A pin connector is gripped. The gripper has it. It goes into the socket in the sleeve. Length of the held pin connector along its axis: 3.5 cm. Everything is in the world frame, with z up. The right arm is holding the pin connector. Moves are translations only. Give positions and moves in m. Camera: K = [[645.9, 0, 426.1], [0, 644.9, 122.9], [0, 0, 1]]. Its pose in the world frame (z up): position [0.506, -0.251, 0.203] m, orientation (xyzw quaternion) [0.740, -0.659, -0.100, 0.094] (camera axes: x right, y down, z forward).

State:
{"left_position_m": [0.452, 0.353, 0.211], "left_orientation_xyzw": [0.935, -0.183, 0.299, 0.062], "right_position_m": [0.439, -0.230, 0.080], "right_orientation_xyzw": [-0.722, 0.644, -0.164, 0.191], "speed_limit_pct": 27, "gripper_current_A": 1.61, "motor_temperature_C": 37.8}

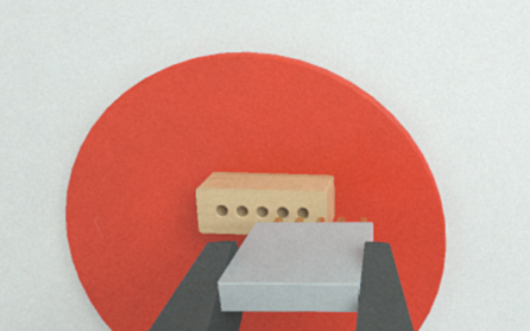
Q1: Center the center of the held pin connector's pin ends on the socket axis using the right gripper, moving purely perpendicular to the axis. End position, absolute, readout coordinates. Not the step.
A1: [0.436, -0.214, 0.080]
